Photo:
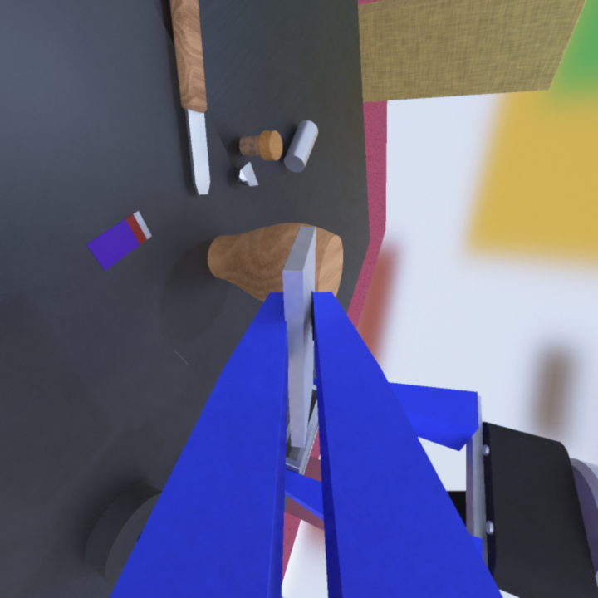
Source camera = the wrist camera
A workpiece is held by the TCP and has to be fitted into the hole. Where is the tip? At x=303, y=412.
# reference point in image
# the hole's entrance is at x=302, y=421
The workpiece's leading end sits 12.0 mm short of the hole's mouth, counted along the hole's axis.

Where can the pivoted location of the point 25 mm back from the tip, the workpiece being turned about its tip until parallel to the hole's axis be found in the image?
x=305, y=392
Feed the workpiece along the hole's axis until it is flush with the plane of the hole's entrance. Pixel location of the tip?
x=302, y=420
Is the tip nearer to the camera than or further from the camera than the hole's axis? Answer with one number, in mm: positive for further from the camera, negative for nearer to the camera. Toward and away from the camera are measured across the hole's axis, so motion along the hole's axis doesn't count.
0.5
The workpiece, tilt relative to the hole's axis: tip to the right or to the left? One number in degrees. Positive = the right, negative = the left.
4
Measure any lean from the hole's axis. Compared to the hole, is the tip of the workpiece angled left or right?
Right.
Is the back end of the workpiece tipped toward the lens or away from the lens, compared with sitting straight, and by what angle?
Away from the lens, 15°
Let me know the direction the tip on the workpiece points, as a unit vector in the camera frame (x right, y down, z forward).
[0.01, 0.83, 0.55]
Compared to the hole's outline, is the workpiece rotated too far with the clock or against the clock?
against
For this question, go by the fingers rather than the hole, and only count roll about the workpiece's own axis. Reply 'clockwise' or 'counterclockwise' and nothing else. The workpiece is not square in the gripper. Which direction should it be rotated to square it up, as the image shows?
counterclockwise
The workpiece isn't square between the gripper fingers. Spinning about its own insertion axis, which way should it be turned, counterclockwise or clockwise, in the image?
counterclockwise
